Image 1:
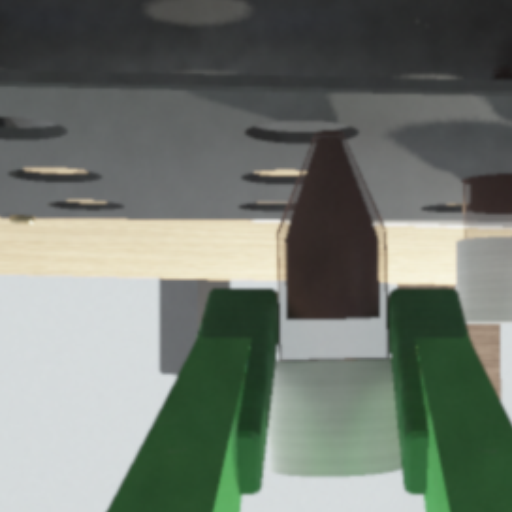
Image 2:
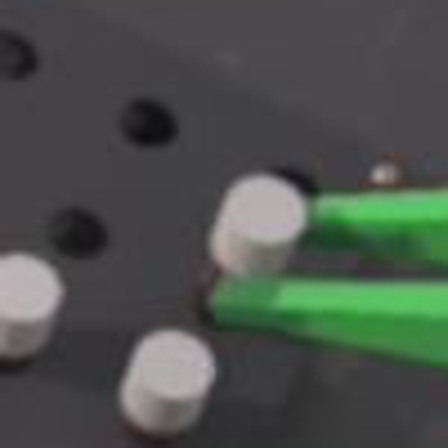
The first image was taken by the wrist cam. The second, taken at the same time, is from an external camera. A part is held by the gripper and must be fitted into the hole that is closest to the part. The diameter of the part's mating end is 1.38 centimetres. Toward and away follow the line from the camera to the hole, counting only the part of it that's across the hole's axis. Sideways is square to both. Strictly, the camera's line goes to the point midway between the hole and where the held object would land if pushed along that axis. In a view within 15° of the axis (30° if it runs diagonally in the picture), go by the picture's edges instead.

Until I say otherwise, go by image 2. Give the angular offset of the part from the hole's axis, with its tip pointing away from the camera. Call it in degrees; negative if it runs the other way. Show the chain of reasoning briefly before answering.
If it were straight, the part would be seen about 36° from end-on
It's seen about 35° from end-on
Its tail end leans 36 - 35 = 1° nearer to the camera, so its tip points further from the camera
Final answer: +1

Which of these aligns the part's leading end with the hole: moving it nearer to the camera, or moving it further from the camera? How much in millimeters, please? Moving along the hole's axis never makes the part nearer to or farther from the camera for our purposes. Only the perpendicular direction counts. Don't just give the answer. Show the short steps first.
Image 2: tip at (223, 318), hole at (223, 305)
Image 1: tip at (329, 132), hole at (302, 133)
Let g be the gap along the axis, d the offset away from image 2's camera, and s the offset to the right in image 2
s ≈ 1.0 mm
In image 2 it looks -2.7 mm out along the axis: 0.59 g + 0.81 d = -2.7
In image 1 it looks -0.1 mm out along the axis: 0.98 g + 0.01 d - 0.2 s = -0.1
Solving: g = 0.1 mm, d = -3.4 mm
Final answer: 3.4 mm further
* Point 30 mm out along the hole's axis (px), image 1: (303, 372)
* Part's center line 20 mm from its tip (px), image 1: (332, 293)
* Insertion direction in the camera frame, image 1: [-0.01, -1.00, 0.02]
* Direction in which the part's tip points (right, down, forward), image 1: [-0.02, -1.00, 0.02]
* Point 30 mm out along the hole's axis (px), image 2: (253, 226)
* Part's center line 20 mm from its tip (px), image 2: (242, 267)
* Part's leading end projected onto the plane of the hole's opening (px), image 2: (222, 318)
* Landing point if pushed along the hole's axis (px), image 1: (329, 131)

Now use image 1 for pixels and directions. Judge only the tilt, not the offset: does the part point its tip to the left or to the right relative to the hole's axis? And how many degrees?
1 degree left

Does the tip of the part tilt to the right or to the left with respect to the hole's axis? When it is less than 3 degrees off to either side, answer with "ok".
ok
